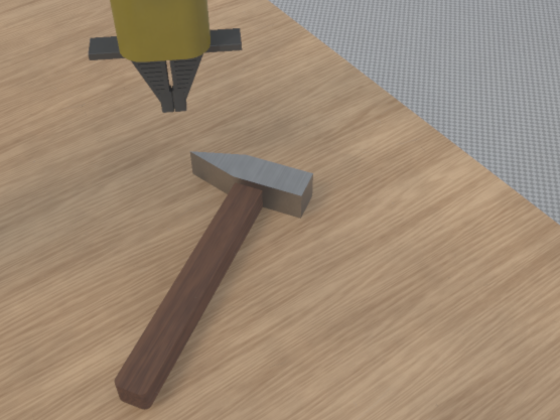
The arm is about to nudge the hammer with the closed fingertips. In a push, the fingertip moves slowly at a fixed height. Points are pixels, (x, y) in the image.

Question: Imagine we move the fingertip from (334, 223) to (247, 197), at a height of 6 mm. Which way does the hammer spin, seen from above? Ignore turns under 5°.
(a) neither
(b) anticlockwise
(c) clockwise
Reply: a
